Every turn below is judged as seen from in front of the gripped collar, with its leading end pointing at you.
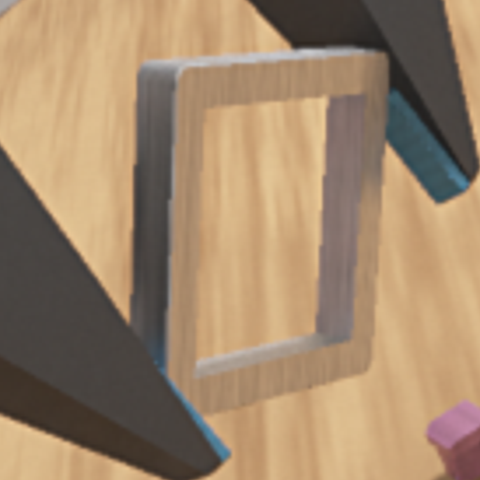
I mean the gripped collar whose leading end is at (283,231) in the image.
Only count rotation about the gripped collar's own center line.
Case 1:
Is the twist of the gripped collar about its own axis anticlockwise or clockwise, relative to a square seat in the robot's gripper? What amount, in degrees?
clockwise, 30 degrees
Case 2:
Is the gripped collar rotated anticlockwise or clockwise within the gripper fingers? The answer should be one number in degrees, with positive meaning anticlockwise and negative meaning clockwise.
-30
